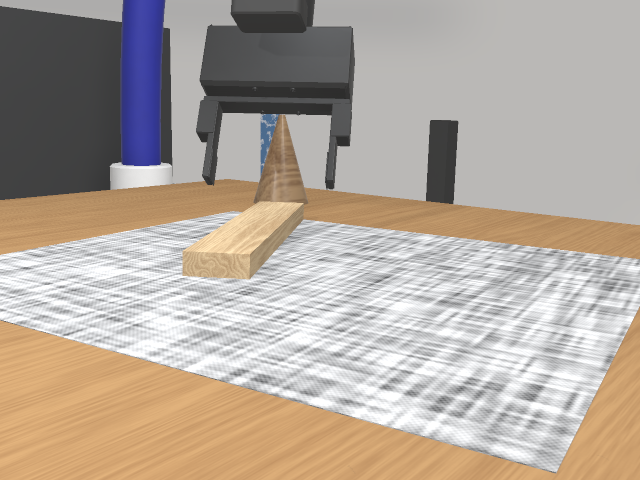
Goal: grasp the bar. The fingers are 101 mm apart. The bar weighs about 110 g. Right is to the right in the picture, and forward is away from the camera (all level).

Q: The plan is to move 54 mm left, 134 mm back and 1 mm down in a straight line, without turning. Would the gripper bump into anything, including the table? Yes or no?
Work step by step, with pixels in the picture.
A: Path of the gripper's tip: (268, 183) to (174, 204)
Height above the table: 43 mm to 42 mm
Nothing is in the way.
Answer: No
